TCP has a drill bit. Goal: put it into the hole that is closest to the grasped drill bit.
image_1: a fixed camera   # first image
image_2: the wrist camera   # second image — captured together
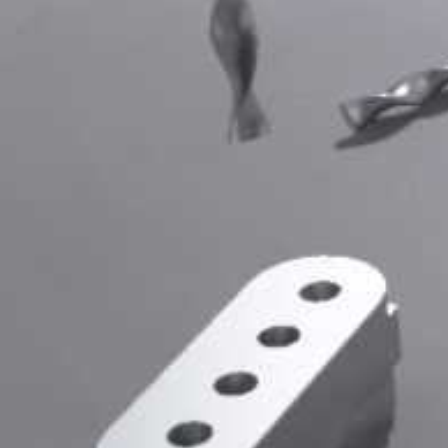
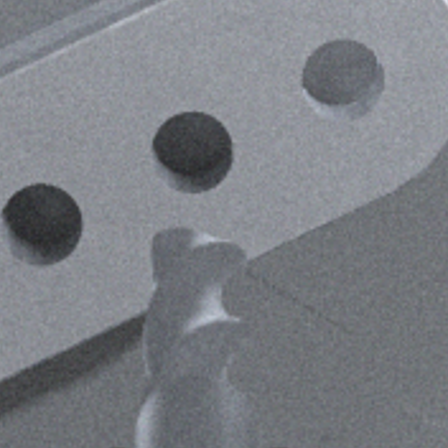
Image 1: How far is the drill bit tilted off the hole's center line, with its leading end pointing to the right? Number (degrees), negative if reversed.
+1
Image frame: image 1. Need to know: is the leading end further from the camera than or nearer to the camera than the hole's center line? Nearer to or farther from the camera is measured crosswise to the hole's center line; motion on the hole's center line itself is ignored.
further
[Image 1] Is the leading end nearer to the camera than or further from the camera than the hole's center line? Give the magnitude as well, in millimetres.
1.3 mm further
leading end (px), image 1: [249, 136]
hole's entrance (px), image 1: [279, 336]
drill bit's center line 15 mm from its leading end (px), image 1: [237, 60]
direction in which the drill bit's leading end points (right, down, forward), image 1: [0.15, 0.77, 0.62]
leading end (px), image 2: [198, 254]
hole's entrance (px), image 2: [192, 152]
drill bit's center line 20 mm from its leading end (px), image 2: [198, 322]
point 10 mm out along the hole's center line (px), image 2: [193, 176]
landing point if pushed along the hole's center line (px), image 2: [192, 138]
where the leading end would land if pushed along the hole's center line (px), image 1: [274, 333]
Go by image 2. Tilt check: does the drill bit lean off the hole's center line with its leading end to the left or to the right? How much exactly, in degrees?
1° right
